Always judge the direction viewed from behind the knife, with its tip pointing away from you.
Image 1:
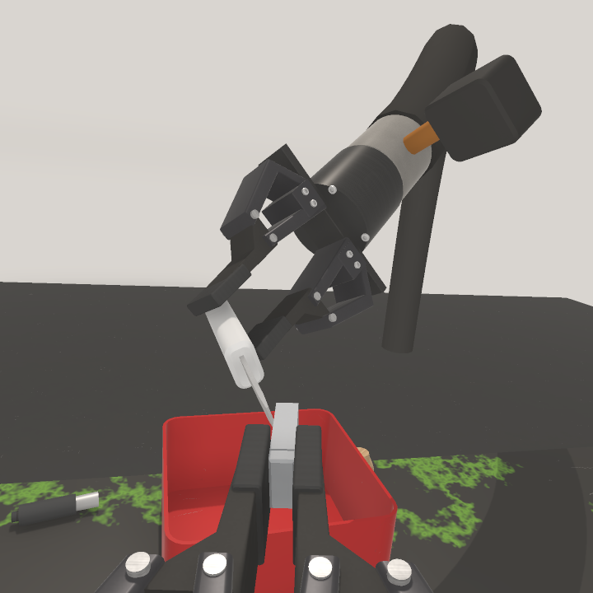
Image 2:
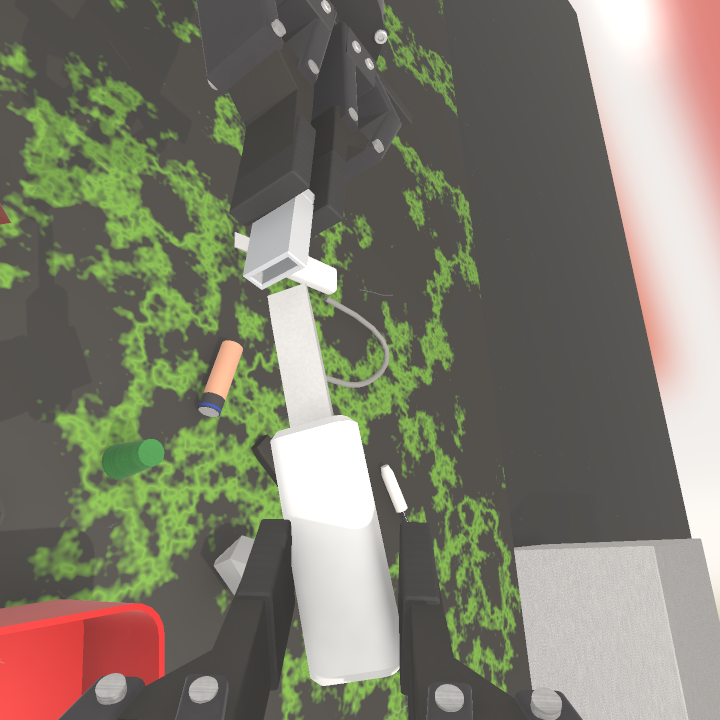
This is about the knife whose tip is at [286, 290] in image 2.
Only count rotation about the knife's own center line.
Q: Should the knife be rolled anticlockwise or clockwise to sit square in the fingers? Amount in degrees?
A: 17° clockwise
